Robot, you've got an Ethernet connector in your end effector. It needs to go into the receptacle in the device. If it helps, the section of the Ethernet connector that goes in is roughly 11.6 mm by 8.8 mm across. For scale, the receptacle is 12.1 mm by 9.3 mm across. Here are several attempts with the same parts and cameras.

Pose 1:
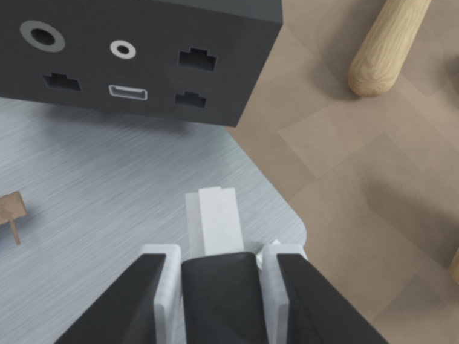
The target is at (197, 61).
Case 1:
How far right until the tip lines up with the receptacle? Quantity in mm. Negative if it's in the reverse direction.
-6
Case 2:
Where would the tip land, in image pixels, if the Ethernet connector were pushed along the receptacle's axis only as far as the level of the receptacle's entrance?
(217, 44)
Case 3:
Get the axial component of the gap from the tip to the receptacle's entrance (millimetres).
49 mm

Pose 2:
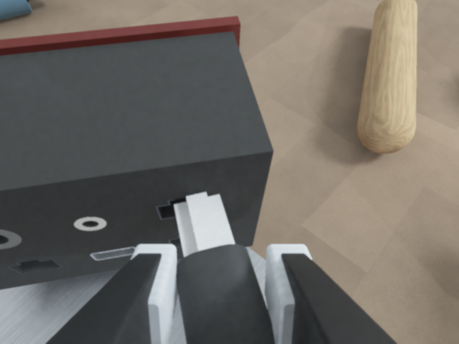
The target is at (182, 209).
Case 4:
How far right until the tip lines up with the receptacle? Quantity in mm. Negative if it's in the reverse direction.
-4
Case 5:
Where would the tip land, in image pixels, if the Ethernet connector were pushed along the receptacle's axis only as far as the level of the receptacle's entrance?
(197, 202)
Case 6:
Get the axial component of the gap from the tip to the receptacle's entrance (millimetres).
1 mm

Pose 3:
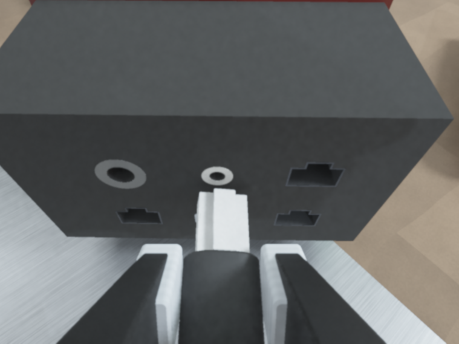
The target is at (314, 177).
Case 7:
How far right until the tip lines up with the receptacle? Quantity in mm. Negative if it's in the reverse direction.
23
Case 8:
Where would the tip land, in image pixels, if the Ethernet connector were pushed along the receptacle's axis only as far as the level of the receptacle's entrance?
(221, 188)
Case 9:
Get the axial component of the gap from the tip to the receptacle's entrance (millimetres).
3 mm

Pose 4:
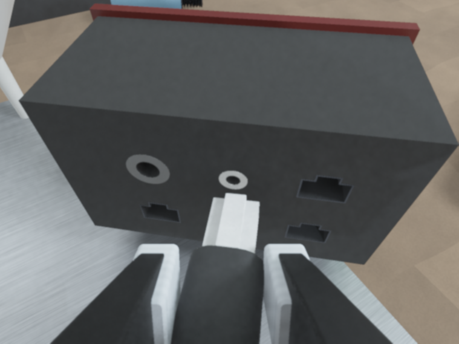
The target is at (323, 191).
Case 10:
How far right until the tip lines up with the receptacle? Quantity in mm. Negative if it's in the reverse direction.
22
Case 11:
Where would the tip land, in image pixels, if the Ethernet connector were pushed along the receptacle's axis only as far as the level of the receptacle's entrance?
(239, 187)
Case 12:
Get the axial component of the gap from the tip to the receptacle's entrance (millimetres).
6 mm

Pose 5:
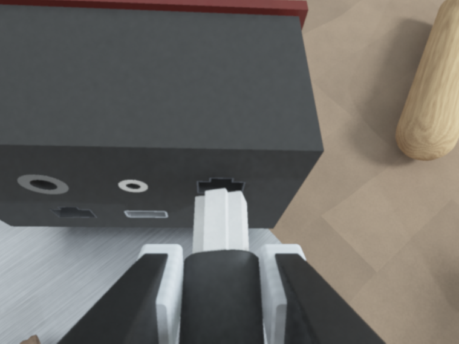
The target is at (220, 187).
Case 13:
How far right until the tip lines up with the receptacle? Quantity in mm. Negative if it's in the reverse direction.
0
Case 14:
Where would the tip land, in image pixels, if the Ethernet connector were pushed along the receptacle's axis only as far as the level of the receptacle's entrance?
(221, 179)
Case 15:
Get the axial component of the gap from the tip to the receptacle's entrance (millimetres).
5 mm

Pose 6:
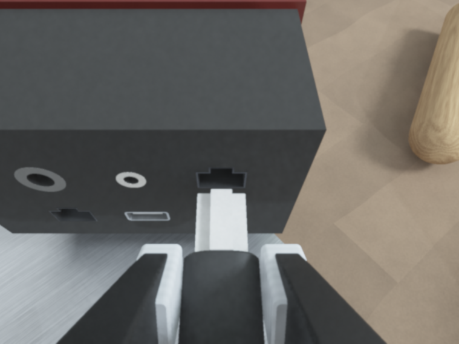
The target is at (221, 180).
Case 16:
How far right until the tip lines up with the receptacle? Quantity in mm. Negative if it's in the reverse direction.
0
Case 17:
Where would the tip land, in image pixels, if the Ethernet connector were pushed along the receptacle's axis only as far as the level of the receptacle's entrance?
(221, 180)
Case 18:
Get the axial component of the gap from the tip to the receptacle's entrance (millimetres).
6 mm

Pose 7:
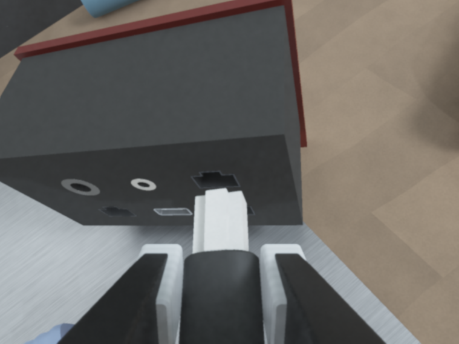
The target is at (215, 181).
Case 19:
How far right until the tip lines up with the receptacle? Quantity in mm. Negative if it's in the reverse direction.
-2
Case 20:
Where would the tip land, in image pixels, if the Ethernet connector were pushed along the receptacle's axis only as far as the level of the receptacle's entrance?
(224, 168)
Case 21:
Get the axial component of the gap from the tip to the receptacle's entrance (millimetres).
9 mm

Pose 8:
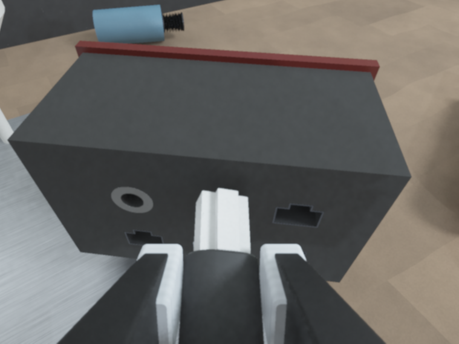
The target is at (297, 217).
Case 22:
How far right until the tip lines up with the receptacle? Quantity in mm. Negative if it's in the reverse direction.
20
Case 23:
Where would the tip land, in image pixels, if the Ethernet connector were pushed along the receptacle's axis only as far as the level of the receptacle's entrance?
(223, 187)
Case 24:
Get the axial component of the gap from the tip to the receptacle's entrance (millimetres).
4 mm
